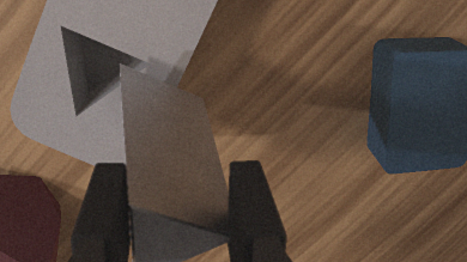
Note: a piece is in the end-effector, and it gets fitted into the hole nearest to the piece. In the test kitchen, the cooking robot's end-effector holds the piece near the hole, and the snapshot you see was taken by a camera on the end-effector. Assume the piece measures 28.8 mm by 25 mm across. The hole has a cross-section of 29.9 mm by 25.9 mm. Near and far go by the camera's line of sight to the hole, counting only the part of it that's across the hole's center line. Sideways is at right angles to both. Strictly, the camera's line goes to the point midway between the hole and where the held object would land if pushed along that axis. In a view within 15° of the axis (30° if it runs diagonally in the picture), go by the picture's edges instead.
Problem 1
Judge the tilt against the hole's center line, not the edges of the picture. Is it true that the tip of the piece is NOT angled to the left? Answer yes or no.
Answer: no
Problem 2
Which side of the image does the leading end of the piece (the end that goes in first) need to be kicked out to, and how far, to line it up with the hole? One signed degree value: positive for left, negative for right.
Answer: -13°
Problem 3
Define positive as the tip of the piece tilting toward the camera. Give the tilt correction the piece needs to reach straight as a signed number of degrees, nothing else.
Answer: -14
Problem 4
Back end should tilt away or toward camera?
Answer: toward
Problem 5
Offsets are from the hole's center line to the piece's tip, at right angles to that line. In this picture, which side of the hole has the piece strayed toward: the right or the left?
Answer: It has strayed toward the right.
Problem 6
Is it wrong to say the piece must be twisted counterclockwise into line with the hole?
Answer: No
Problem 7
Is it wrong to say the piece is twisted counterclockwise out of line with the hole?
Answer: Yes
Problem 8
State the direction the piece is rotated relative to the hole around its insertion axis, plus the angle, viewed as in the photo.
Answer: clockwise, 6°
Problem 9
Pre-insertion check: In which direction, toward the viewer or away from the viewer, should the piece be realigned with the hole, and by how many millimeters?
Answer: Toward the viewer, 2.1 mm
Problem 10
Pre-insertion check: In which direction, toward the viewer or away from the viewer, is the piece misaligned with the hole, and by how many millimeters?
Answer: Away from the viewer, 2.1 mm
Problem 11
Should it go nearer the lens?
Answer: Yes
